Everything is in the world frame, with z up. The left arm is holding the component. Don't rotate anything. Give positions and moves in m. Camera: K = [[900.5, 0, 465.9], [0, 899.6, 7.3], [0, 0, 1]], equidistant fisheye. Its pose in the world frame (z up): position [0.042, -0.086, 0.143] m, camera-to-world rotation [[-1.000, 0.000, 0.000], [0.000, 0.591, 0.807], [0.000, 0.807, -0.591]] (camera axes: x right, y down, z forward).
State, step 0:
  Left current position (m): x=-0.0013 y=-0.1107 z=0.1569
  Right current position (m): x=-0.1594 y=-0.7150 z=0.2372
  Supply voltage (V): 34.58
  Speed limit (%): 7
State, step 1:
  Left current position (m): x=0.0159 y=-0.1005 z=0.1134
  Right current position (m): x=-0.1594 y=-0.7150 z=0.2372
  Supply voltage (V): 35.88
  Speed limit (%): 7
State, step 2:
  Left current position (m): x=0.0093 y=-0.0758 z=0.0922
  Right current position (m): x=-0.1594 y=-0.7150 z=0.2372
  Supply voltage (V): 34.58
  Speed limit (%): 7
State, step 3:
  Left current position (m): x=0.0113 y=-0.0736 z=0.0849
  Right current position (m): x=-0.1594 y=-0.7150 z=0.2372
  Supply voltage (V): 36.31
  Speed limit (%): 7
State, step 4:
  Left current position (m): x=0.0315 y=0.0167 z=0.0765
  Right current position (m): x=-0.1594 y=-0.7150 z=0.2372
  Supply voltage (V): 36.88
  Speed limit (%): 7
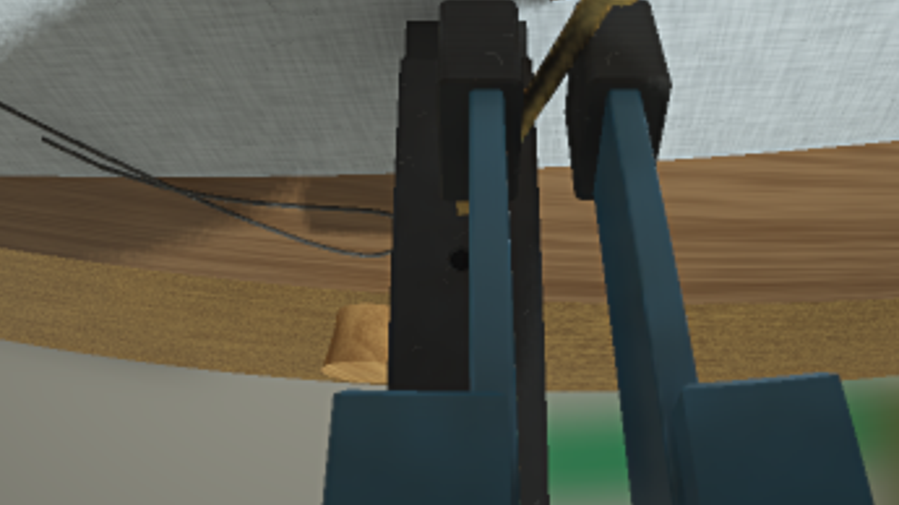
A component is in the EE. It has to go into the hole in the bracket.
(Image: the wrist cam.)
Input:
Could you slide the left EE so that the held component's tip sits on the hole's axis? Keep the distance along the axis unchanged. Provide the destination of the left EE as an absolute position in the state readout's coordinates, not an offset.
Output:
x=0.0312 y=0.0167 z=0.0758
